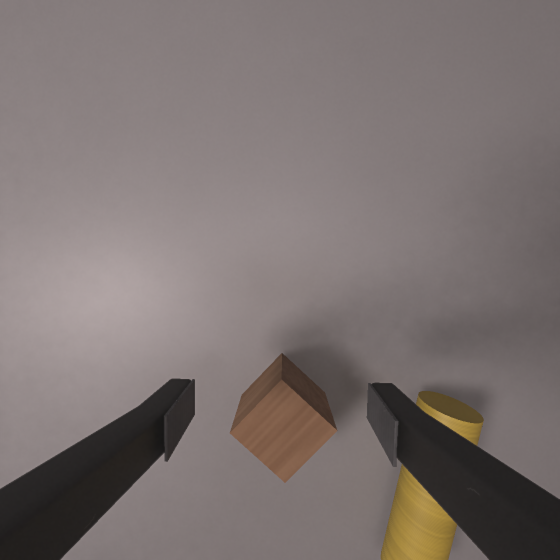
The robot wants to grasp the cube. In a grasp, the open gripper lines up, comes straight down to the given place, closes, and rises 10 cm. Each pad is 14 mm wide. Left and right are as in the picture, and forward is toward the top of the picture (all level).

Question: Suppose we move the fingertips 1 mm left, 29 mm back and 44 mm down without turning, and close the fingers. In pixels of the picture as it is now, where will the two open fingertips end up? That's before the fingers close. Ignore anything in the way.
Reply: [221, 407] and [339, 409]

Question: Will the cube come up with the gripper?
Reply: Yes.

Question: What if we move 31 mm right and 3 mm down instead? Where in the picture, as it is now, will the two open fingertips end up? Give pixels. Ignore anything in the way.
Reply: [275, 392] and [443, 396]

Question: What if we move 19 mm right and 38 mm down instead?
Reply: [255, 359] and [379, 361]

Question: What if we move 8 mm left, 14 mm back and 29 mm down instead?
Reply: [199, 394] and [331, 396]

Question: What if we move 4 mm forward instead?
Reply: [195, 387] and [367, 391]

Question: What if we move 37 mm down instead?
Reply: [219, 360] and [344, 362]

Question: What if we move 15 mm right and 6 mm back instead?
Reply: [233, 413] and [405, 416]
